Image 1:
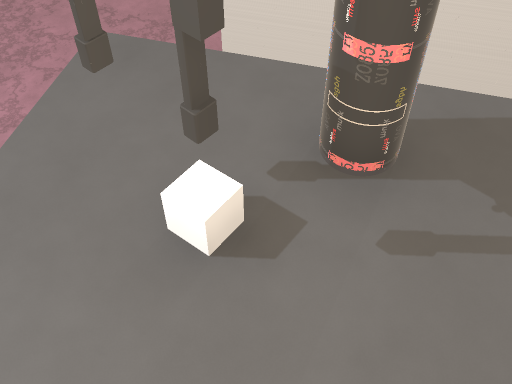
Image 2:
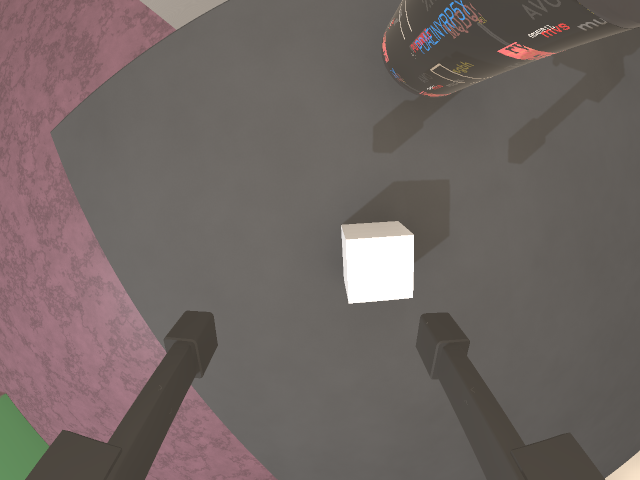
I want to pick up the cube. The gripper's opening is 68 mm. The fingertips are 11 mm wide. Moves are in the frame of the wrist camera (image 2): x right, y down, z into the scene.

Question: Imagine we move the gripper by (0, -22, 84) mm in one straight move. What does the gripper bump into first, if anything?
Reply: The cube

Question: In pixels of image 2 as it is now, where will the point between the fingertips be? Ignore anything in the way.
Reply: (317, 255)
